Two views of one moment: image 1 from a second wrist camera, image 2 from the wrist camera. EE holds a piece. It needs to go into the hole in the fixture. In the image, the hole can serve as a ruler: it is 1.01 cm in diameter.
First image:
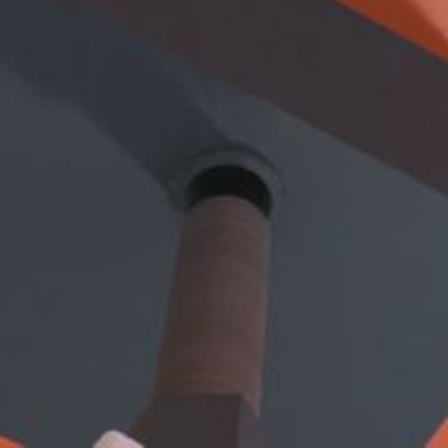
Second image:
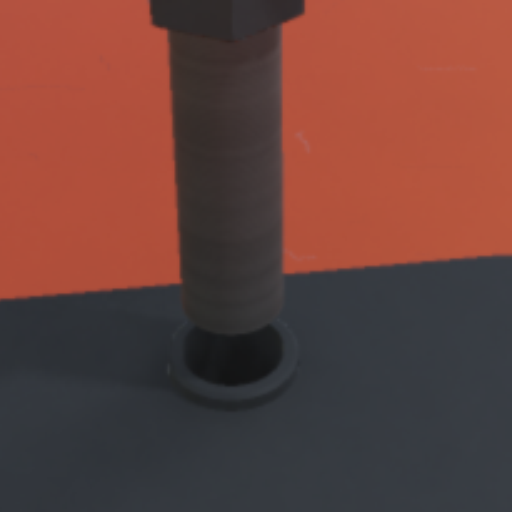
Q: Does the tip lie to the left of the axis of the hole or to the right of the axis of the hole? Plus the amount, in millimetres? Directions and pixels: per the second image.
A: 0 mm
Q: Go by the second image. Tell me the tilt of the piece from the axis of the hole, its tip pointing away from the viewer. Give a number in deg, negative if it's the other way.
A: 0
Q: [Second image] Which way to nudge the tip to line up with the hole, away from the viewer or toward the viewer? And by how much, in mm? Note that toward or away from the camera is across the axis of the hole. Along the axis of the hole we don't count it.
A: 0 mm
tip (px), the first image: [225, 234]
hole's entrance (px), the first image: [227, 203]
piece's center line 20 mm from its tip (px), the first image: [210, 356]
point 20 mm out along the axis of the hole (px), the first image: [215, 316]
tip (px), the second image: [232, 299]
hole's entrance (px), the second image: [232, 348]
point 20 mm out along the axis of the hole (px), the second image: [229, 181]
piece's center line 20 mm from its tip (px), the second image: [227, 124]
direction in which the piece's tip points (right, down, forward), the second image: [0.00, 0.86, 0.50]
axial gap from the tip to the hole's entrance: 6 mm
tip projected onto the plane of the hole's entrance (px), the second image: [233, 348]
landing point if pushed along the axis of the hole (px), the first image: [228, 203]
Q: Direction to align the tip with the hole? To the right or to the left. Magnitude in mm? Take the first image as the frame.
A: 0 mm
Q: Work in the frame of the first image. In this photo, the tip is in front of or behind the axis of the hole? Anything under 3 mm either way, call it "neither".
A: neither
